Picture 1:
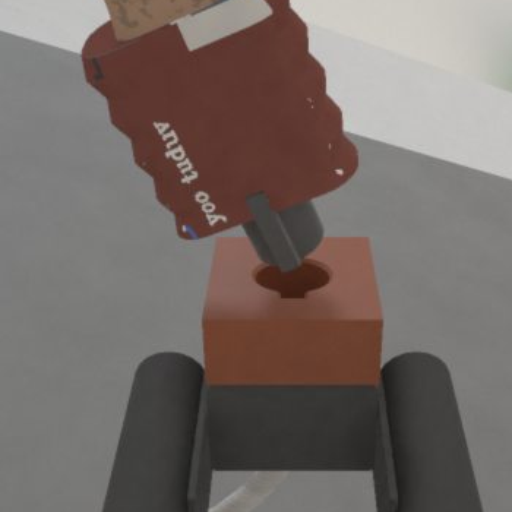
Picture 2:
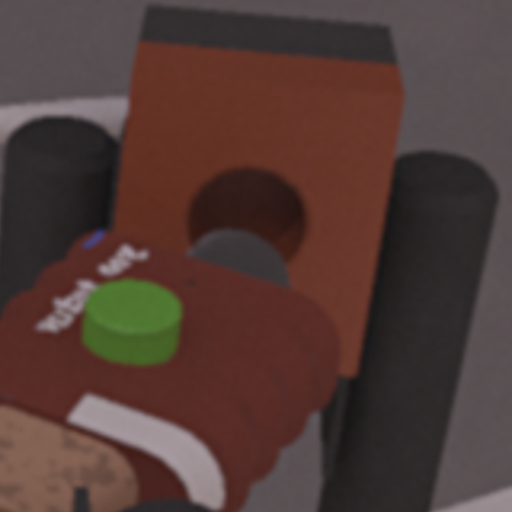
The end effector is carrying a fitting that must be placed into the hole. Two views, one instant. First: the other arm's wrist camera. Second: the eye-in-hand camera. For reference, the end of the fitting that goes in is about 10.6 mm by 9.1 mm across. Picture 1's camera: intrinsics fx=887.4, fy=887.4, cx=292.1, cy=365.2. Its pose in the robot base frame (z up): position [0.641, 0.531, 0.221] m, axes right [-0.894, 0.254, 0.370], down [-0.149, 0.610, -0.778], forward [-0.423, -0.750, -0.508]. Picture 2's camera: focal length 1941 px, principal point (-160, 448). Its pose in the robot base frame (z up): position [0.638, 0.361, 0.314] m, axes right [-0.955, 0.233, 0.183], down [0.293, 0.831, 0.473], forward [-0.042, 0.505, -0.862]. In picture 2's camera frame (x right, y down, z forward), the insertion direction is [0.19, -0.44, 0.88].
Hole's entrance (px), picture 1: (292, 274)
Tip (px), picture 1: (291, 243)
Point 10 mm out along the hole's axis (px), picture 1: (292, 202)
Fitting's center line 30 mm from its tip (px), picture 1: (183, 24)
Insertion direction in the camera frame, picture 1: [0.00, 0.85, 0.53]
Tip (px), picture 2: (240, 277)
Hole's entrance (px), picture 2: (246, 227)
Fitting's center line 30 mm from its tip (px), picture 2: (65, 461)
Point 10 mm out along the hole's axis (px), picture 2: (245, 269)
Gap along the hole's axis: 5 mm
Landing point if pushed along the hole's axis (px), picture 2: (241, 254)
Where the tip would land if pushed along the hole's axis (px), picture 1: (291, 282)
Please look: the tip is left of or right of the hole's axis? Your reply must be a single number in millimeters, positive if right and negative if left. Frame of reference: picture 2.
0
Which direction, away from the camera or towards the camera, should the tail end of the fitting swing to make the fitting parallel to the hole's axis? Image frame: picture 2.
Towards
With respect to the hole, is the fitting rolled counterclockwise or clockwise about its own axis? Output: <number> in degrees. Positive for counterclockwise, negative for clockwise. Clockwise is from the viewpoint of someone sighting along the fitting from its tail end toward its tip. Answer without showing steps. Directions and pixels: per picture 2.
-2
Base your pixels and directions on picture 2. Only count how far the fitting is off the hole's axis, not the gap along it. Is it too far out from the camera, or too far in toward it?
Too far out from the camera, 2 mm.
